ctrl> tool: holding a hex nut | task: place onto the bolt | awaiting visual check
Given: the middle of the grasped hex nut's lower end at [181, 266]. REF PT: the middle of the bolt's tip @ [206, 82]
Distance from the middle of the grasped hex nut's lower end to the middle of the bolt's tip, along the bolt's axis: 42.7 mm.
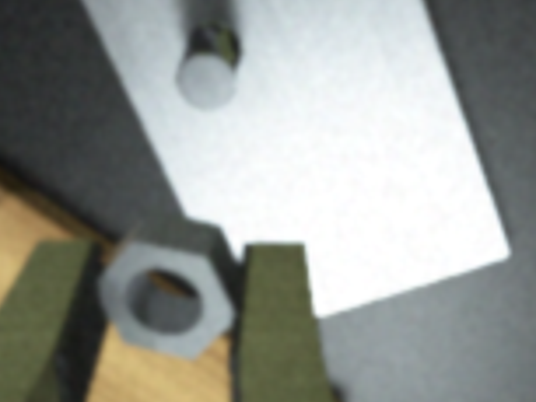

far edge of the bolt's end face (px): [200, 109]
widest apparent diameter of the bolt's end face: 61 px
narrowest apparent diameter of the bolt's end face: 56 px
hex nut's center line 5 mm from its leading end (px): [171, 287]
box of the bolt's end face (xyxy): [176, 53, 237, 110]
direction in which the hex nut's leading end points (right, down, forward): [0.15, -0.54, 0.83]
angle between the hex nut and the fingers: 10 degrees
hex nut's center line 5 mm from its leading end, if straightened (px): [177, 285]
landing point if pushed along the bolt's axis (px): [208, 136]

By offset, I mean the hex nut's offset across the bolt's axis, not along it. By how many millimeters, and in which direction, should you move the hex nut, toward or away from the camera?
9 mm toward the camera

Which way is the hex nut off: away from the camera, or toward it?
away

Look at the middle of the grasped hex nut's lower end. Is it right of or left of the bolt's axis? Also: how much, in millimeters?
right, 2 mm

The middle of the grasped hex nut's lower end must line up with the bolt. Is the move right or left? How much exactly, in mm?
left, 2 mm

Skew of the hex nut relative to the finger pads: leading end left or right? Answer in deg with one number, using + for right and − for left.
9

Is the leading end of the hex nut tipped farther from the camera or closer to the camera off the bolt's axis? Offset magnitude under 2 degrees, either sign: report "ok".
closer
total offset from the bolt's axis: 9 mm
